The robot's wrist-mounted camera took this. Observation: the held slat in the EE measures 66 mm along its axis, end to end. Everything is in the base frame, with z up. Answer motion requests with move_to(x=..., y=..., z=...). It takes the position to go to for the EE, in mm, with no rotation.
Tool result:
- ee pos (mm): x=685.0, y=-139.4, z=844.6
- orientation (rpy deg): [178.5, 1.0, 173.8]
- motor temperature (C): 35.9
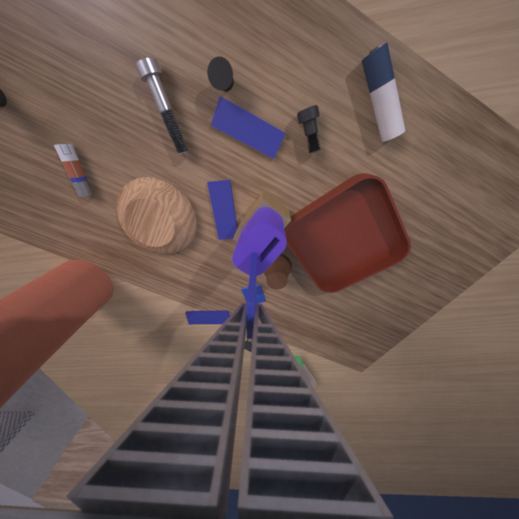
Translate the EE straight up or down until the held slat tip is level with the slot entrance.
move_to(x=685.0, y=-139.4, z=843.5)
